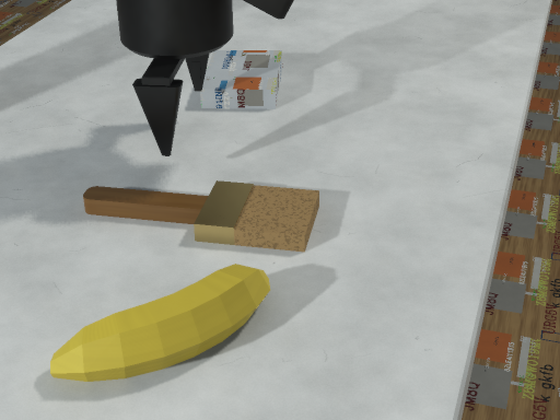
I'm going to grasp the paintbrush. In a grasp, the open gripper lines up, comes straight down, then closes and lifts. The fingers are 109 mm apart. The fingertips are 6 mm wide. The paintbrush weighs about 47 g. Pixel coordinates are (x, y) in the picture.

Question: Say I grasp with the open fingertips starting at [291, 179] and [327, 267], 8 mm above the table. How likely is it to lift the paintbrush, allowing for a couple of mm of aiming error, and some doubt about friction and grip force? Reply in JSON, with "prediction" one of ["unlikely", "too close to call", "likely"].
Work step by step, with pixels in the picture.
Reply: Way in: clear.
The fingers overlap it by 4 mm from their tips.
They meet a corner or a slope.
That's too steep for friction to hold.
Answer: {"prediction": "unlikely"}
